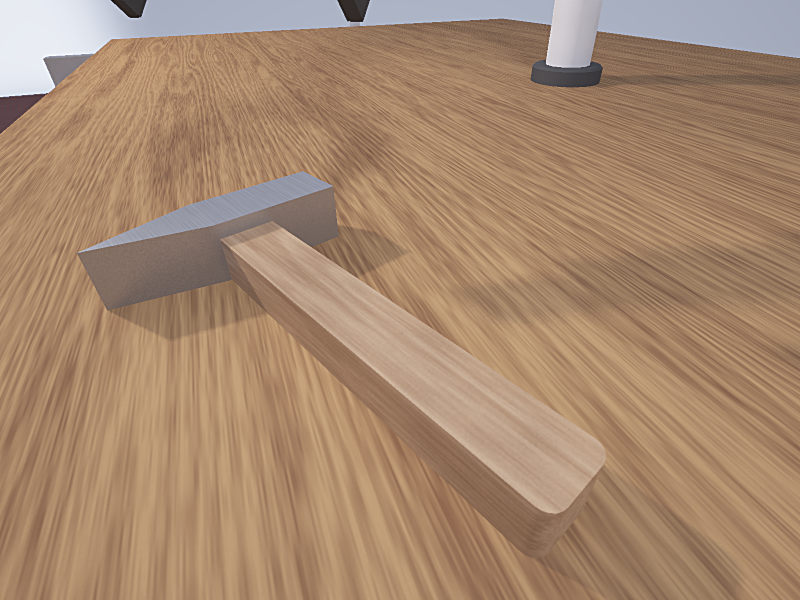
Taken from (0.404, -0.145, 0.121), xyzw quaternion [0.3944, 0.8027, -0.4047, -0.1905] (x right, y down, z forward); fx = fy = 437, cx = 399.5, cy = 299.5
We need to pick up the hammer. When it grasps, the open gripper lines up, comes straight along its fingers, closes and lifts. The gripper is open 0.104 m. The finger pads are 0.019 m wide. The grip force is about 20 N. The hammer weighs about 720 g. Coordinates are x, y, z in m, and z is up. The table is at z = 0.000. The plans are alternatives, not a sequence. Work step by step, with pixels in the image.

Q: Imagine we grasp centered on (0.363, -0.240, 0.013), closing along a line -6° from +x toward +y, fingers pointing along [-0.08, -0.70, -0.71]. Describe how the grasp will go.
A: Open fingertips: (60, 520) and (370, 324)
Their height above the table: 0.013 m
Way in: a finger hits the hammer at (425, 324).
Answer: A finger hits the hammer on the way in.

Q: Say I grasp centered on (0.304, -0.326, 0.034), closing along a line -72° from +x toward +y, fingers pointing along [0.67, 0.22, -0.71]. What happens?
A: Open fingertips: (143, 193) and (328, 223)
Their height above the table: 0.034 m
Way in: clear.
The fingers overlap it by 0.004 m from their tips.
They meet a corner or a slope.
That's too steep for friction to hold.
Answer: It slips out of the fingers as they lift.
